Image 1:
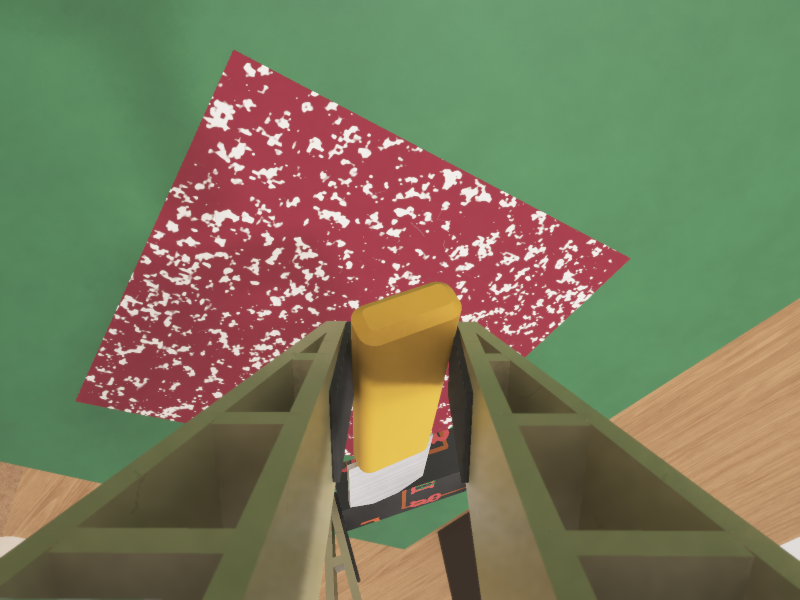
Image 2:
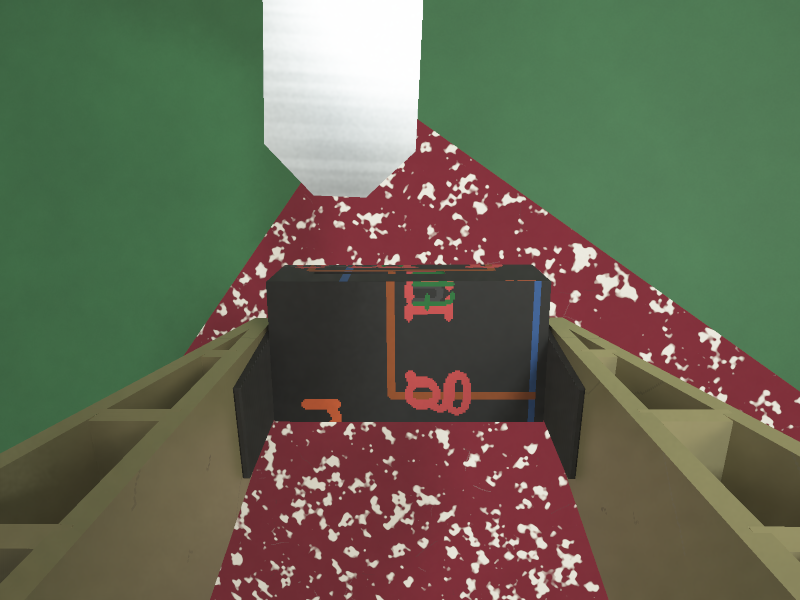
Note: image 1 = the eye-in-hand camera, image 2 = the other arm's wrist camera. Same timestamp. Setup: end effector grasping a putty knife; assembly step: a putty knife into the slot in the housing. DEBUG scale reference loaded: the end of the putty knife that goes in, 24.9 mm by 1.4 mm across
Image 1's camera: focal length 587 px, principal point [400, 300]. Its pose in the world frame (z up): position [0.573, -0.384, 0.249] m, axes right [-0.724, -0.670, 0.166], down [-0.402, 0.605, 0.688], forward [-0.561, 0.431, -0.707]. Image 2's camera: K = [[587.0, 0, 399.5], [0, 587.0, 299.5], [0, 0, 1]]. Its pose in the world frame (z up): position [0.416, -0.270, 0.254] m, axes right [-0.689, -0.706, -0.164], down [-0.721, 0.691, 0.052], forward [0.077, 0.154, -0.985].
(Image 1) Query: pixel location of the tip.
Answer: [385, 497]
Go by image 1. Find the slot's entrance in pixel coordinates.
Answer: [390, 471]
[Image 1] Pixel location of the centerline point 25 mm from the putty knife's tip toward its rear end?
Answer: [388, 470]
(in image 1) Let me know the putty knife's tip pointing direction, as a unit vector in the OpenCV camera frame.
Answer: [-0.06, 0.58, 0.81]
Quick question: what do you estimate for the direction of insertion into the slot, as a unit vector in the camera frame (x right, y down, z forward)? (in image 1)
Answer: [-0.01, 0.57, 0.82]
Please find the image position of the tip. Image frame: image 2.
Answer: [339, 196]
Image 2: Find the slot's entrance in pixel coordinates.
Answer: [379, 272]
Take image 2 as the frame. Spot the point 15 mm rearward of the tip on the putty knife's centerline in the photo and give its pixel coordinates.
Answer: [341, 103]
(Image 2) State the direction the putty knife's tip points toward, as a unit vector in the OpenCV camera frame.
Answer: [-0.05, 0.97, 0.24]
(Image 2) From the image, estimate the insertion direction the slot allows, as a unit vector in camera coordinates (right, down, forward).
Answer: [0.01, 0.97, 0.24]
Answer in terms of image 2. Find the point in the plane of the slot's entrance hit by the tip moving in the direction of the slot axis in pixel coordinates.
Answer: [342, 286]
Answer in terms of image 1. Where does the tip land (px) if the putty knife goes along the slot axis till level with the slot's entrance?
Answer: [386, 510]
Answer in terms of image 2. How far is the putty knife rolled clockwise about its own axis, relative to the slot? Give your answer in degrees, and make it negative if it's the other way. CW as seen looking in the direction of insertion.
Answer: -6
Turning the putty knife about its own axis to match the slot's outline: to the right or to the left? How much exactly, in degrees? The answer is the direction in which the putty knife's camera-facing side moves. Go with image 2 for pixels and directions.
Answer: Left, 6 degrees
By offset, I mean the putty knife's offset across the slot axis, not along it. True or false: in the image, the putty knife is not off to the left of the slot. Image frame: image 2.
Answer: False
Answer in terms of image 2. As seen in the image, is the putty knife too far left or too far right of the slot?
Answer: Too far left
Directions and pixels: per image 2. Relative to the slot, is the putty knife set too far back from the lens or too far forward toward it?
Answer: Too far forward toward the lens, 12.0 mm.
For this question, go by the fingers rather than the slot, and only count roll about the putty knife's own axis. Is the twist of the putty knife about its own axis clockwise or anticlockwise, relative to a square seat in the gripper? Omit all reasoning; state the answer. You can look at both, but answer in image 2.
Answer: Anticlockwise
